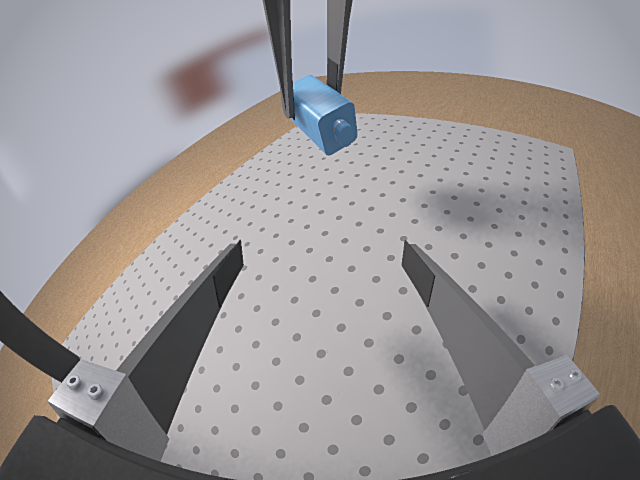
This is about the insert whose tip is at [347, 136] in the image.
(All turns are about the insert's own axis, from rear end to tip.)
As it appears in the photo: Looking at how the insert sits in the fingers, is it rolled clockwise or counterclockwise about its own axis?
counterclockwise
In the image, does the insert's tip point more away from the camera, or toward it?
toward
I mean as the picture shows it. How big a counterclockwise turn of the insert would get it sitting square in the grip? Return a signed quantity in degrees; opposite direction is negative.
-13
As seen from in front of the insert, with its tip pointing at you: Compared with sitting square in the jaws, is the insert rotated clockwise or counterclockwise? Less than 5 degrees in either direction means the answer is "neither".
counterclockwise
